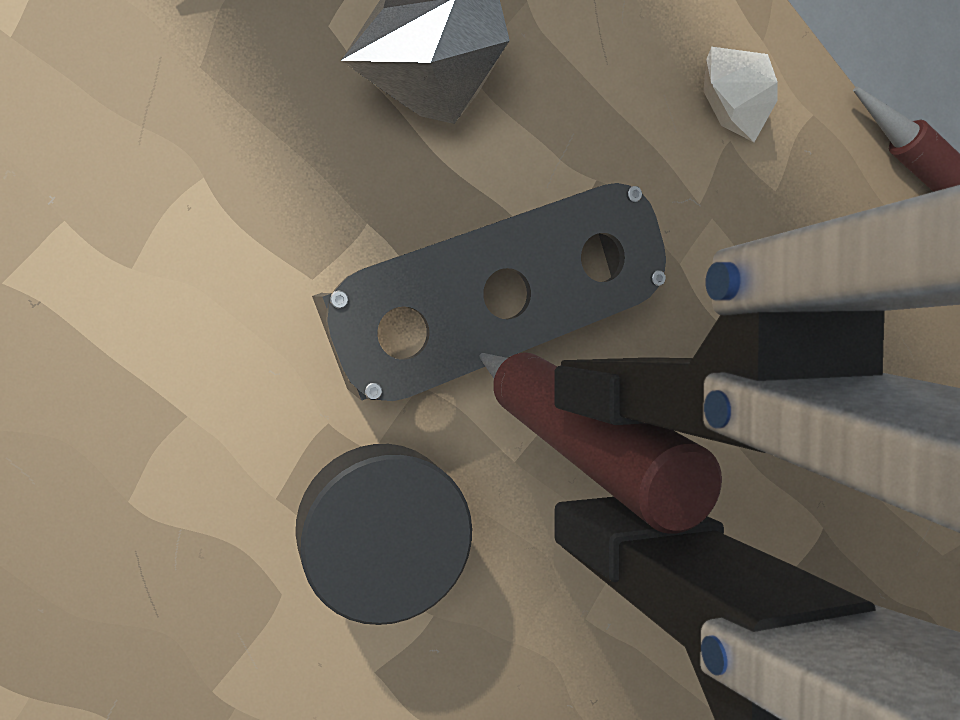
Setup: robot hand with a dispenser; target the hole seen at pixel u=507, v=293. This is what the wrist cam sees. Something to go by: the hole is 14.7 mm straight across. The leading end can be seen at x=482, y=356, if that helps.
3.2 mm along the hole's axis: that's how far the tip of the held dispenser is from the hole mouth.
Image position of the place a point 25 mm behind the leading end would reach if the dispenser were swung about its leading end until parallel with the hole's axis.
x=515, y=364

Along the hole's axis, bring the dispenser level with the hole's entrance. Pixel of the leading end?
x=479, y=355

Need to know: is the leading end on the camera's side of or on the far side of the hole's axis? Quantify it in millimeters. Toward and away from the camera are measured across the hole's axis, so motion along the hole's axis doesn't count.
6.1 mm to the camera's side

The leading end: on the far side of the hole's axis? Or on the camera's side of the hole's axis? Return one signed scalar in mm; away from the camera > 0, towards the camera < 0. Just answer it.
-6.1

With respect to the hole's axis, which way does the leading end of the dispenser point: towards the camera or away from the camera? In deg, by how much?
1° towards

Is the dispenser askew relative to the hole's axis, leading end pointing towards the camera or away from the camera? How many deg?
1° towards

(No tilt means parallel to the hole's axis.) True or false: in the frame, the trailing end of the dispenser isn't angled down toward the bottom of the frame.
False

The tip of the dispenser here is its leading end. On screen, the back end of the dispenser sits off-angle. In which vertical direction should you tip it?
Up

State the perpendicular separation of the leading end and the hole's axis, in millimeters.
19.5
